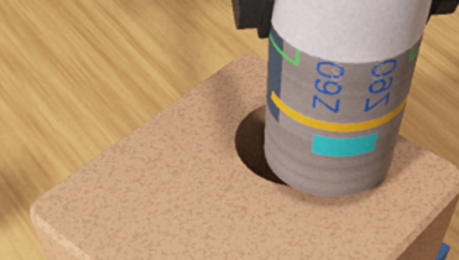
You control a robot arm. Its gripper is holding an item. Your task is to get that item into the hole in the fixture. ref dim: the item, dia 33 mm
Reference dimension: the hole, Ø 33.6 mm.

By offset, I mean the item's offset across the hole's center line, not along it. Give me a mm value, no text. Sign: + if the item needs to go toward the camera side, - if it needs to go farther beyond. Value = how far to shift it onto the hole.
-6.7

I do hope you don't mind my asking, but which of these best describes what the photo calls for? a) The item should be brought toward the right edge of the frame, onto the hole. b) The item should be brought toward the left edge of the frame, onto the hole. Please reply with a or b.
b

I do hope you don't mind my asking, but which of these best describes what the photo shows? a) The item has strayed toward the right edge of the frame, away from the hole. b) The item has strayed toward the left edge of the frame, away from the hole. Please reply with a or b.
a

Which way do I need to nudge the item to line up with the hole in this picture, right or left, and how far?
Left, 8.5 mm
